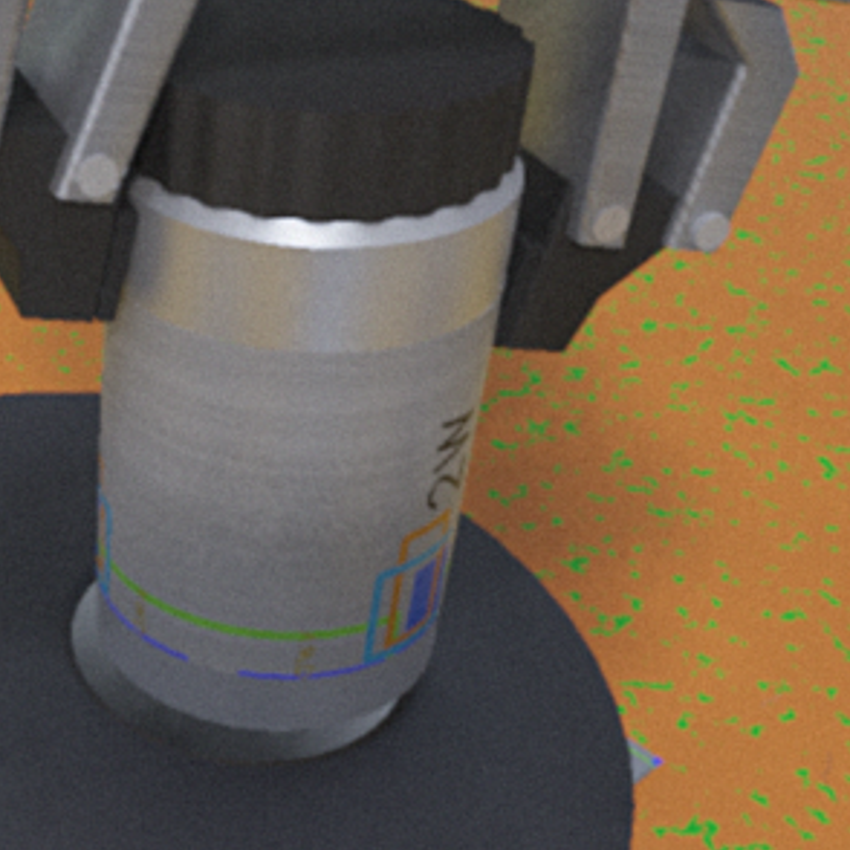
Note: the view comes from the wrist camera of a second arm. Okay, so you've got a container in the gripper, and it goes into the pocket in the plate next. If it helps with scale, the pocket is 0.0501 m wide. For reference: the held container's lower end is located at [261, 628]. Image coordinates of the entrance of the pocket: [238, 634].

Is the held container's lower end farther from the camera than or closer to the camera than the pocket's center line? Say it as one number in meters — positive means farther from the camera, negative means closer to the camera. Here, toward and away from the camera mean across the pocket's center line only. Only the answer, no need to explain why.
-0.0022
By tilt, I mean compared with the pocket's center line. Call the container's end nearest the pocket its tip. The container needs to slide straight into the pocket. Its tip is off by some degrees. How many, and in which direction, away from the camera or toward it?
3 degrees, toward the camera.
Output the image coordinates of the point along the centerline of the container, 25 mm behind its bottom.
[276, 486]
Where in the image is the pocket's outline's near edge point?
[217, 752]
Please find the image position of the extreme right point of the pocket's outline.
[406, 664]
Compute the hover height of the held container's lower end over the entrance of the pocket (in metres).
0.0039
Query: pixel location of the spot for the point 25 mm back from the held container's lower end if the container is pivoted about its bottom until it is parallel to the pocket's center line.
[286, 493]
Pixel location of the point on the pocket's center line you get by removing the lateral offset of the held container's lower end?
[241, 615]
